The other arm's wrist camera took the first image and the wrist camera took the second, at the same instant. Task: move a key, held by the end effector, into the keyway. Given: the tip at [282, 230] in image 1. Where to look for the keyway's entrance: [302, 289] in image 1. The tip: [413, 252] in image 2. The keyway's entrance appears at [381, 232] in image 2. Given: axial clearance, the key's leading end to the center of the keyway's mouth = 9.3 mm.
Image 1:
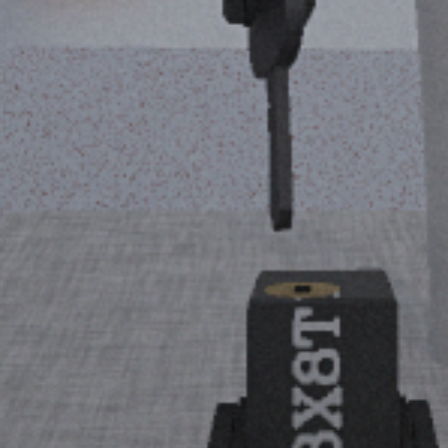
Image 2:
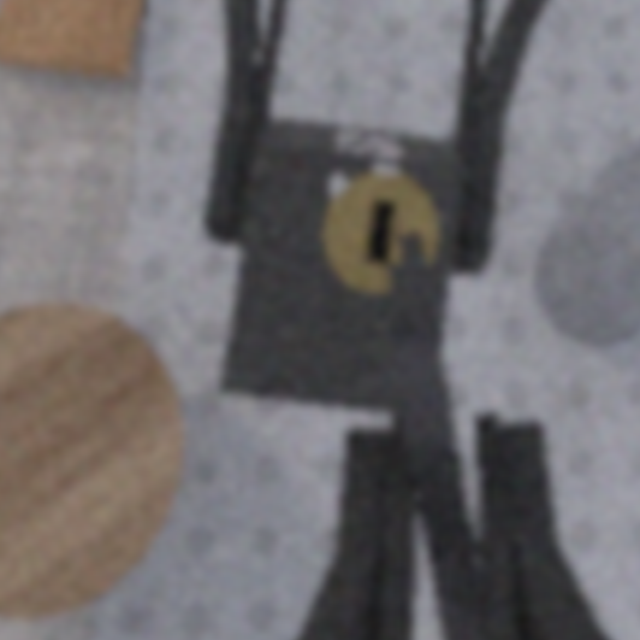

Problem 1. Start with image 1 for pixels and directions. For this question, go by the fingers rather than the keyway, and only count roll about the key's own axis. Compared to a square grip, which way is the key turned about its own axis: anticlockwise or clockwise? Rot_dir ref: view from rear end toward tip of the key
Anticlockwise
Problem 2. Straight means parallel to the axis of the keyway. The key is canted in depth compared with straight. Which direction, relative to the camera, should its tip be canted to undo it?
Away from the camera
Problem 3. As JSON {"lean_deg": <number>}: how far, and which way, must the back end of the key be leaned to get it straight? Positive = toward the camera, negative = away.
{"lean_deg": 12.8}
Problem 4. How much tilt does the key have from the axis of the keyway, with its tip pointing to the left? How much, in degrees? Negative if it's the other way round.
-2.6
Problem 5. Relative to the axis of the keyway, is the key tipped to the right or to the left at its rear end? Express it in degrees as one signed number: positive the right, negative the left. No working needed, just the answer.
-2.6
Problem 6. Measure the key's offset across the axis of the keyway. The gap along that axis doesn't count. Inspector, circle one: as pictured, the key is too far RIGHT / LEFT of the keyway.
Left
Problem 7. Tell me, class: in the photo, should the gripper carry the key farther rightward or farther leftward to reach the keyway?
It should carry it farther rightward.
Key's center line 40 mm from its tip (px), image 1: [274, 1]
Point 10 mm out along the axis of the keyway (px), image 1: [302, 225]
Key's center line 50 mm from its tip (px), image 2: [444, 515]
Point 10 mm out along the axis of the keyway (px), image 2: [381, 247]
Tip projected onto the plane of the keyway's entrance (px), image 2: [411, 238]
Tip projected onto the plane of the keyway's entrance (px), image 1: [281, 289]
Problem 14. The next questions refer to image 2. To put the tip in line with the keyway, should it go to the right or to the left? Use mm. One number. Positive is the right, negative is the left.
-3.3
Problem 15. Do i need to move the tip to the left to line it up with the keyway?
Yes
